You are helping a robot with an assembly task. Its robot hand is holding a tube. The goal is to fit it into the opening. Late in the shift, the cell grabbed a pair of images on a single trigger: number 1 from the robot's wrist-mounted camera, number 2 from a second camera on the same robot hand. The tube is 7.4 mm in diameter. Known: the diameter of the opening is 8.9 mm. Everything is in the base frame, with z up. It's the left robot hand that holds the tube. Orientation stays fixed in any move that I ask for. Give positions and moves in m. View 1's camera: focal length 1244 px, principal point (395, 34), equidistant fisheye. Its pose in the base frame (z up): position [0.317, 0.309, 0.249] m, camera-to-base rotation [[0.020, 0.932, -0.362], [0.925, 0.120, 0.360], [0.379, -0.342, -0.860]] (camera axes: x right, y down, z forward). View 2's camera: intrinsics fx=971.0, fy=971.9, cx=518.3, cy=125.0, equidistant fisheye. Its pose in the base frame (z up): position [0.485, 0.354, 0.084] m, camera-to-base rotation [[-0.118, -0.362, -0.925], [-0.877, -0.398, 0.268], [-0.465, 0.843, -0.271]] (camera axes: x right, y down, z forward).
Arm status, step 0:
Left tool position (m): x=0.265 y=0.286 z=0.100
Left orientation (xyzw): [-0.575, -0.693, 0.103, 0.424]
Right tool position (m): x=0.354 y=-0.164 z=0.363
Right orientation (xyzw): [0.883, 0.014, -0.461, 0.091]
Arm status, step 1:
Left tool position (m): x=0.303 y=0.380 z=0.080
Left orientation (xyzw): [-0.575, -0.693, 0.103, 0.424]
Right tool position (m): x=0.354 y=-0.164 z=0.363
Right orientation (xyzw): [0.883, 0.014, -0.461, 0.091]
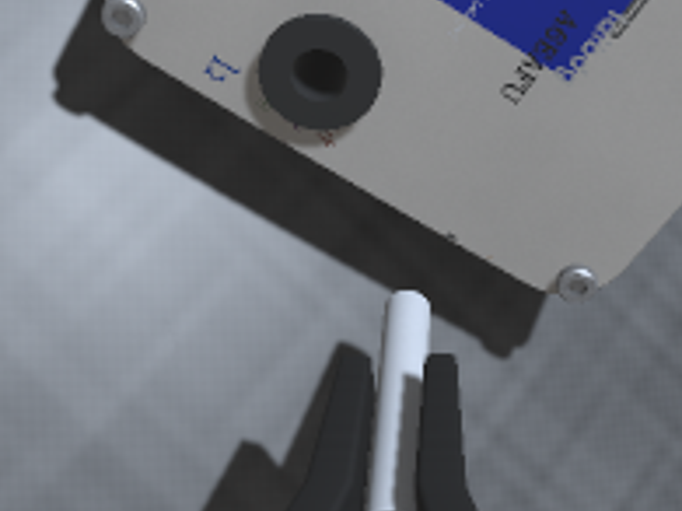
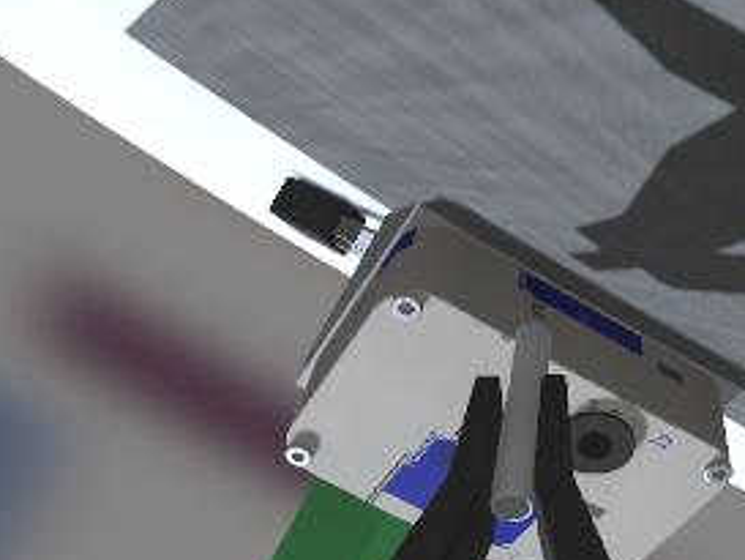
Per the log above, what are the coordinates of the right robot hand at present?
x=0.354 y=-0.164 z=0.363
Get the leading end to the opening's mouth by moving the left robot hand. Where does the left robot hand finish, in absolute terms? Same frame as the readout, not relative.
x=0.270 y=0.360 z=0.094
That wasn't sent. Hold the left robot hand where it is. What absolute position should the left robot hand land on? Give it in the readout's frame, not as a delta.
x=0.303 y=0.380 z=0.080
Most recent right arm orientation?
[0.883, 0.014, -0.461, 0.091]
